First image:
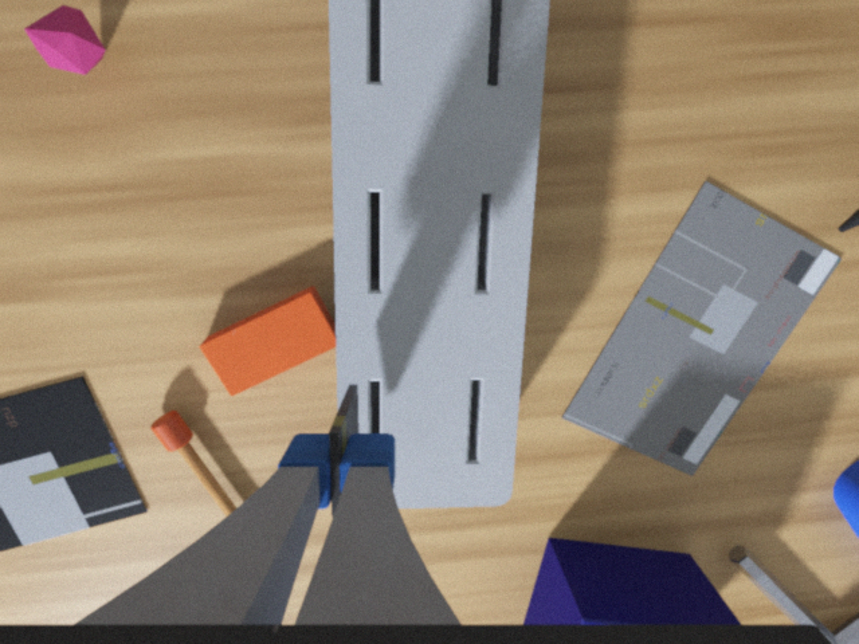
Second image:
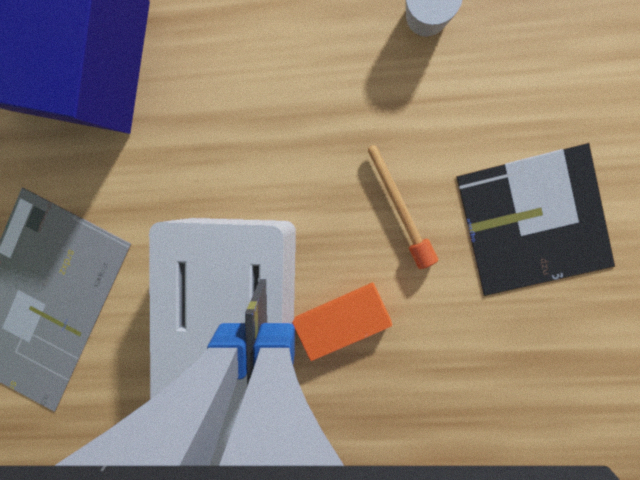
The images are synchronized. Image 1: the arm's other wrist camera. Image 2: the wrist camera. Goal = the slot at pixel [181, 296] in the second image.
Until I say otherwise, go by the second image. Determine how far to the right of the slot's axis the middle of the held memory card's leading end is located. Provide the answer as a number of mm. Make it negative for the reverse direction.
32
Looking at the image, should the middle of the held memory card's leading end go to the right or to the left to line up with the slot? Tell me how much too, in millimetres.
Left, 32 mm
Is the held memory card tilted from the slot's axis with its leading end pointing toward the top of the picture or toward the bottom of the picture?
Up
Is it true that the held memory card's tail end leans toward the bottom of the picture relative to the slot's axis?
Yes
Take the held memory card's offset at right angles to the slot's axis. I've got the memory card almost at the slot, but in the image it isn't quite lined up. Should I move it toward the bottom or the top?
top
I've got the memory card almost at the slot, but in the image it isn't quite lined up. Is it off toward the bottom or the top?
bottom
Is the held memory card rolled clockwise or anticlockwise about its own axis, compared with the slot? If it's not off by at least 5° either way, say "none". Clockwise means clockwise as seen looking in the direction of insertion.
none
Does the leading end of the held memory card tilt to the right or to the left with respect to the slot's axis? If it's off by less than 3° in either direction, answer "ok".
Left
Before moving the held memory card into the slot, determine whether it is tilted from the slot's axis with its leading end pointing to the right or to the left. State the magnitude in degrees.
Left, 5°
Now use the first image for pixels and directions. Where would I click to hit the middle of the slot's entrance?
(474, 422)
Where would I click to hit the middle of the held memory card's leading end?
(354, 429)
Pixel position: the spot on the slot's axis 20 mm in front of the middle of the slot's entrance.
(487, 460)
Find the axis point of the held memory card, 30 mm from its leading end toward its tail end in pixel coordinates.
(337, 483)
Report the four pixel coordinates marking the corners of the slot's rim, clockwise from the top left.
(472, 380), (481, 380), (477, 461), (468, 461)
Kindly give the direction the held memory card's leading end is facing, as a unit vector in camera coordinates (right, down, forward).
[0.00, -0.20, 0.98]
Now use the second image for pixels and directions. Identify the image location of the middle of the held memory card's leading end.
(264, 313)
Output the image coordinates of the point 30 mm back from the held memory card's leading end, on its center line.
(251, 352)
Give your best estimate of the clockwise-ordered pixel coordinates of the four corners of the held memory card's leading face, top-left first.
(260, 279), (266, 279), (268, 346), (261, 346)
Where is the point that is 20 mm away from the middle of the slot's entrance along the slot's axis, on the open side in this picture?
(157, 309)
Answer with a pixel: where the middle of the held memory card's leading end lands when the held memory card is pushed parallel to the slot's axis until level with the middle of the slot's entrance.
(268, 307)
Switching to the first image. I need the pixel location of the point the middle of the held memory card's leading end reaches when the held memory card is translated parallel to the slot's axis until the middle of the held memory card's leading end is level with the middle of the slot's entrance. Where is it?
(355, 415)
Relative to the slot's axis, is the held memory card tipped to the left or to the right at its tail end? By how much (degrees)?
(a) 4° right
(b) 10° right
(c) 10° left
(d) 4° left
d
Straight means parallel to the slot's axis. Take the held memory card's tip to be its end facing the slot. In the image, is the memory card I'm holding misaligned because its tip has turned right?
Yes
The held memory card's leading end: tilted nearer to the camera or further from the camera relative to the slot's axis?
Further
